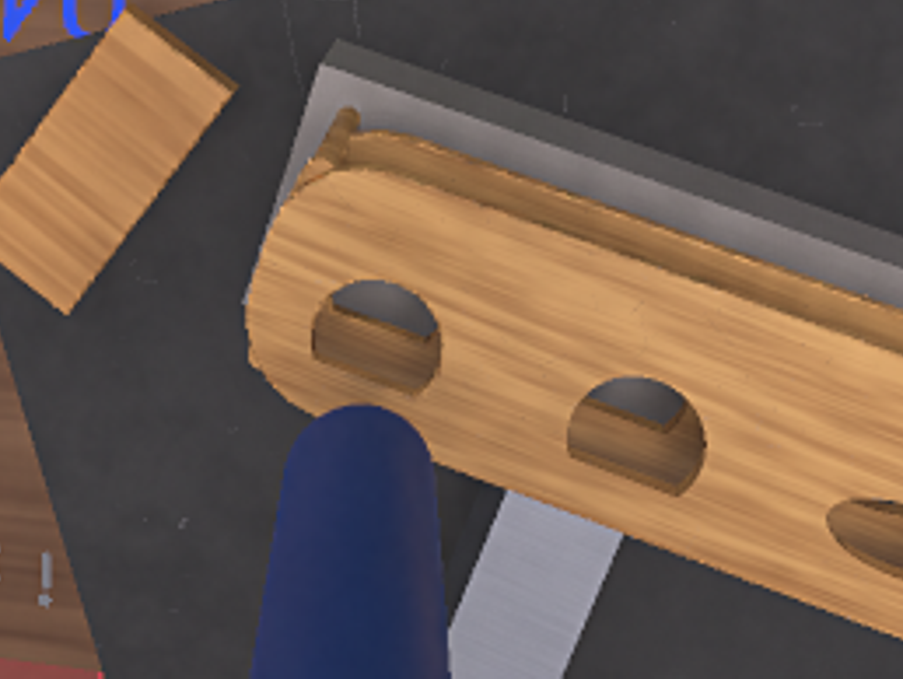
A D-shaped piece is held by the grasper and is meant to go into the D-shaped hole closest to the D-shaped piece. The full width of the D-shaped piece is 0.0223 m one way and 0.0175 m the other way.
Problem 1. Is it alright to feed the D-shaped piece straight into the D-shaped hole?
Not yet. Tilt the D-shaped piece's rear end 6° left and 8° to the far side, pivoting on its tip. Turn it 16° clockwise, as seen from its rear end. Shift the D-shaped piece 3 mm left and 3 mm to the near side. Then guide it straight in.
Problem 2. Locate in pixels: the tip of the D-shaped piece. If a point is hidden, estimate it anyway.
(359, 476)
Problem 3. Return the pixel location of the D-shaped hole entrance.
(375, 345)
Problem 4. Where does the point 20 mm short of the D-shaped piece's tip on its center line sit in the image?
(355, 564)
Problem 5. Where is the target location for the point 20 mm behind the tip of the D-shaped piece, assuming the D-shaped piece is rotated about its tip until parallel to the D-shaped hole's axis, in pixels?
(334, 579)
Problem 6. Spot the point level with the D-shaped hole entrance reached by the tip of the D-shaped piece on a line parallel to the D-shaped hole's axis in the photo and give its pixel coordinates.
(386, 363)
